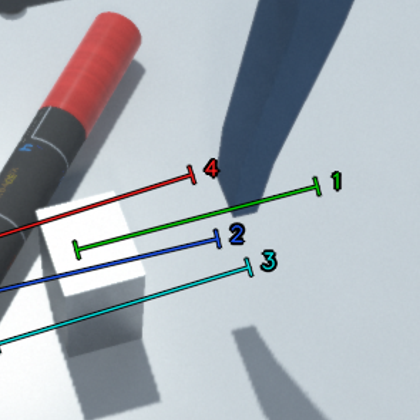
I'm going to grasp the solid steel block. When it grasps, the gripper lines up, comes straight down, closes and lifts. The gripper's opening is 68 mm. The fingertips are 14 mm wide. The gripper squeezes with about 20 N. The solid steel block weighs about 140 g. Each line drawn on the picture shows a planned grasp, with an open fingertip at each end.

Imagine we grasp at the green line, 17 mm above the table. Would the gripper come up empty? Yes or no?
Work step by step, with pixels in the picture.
Open fingertips: (76, 250) and (317, 186)
Way in: a finger hits the solid steel block at (81, 240).
Answer: Yes
